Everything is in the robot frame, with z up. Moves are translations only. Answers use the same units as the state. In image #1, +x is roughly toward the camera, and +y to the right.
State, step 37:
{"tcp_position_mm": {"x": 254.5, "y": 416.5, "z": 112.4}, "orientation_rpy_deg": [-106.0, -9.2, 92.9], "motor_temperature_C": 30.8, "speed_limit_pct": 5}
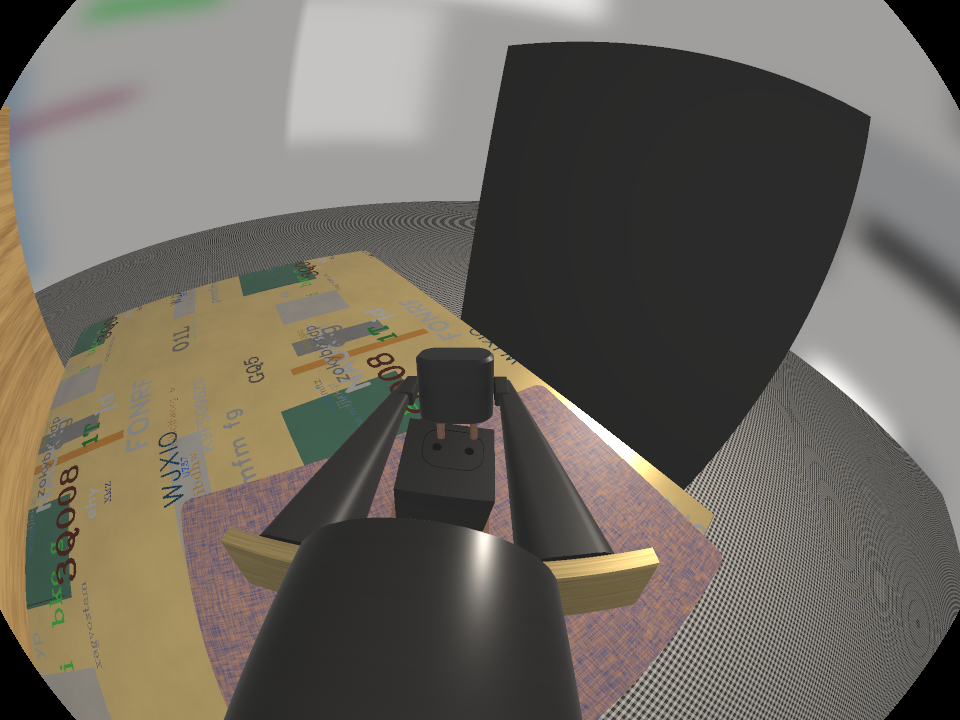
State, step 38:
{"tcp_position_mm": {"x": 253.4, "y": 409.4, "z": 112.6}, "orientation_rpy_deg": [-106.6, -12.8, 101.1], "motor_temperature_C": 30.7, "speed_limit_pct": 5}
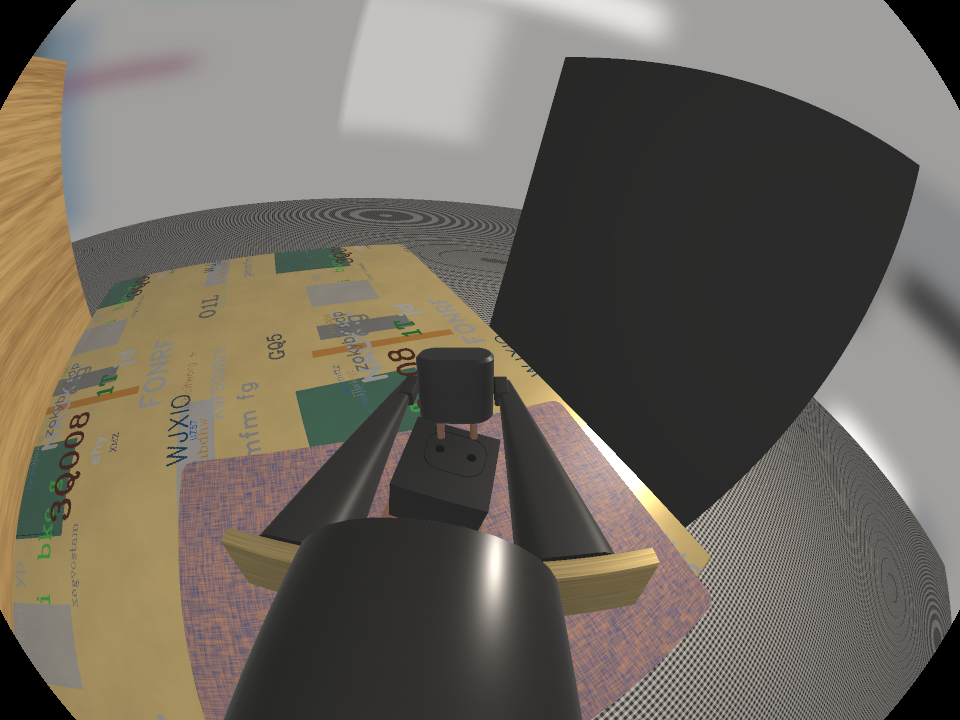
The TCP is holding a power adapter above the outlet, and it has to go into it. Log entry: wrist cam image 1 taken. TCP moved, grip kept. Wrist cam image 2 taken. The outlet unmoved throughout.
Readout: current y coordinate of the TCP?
409.4 mm
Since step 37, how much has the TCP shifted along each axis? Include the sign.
{"x": -1.1, "y": -7.1, "z": 0.2}
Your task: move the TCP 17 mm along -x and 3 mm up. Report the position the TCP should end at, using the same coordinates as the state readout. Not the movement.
{"x": 236.4, "y": 409.4, "z": 115.6}
